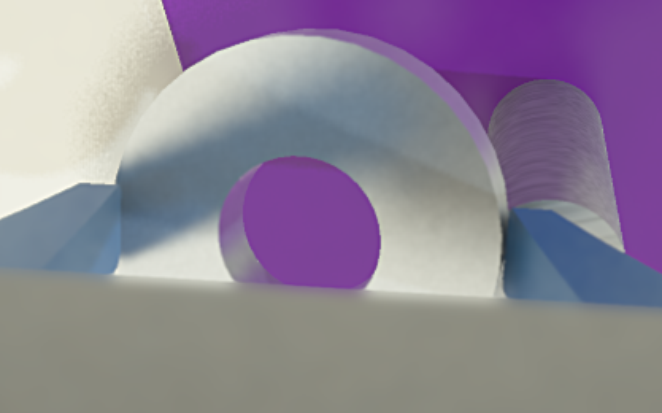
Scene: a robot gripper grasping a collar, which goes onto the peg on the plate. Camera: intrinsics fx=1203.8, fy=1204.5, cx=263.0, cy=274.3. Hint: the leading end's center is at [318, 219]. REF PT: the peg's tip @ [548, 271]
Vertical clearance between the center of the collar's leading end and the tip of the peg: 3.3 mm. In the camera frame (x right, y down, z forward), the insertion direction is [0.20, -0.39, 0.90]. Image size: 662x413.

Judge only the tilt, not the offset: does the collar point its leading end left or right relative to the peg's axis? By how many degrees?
right, 5°

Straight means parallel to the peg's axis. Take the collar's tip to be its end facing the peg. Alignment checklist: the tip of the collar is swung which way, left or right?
right

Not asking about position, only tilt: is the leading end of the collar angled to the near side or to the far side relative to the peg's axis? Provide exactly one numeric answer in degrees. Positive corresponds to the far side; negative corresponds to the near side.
7

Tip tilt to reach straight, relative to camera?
7° toward the camera.

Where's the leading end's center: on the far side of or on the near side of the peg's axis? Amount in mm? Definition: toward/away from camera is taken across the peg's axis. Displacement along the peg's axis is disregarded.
near side, 2.1 mm

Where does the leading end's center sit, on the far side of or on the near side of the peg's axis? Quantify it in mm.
near side, 2.1 mm
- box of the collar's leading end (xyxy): [143, 29, 507, 394]
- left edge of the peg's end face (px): [473, 256]
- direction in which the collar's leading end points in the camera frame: [0.26, -0.26, 0.93]
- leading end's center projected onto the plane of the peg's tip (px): [322, 209]
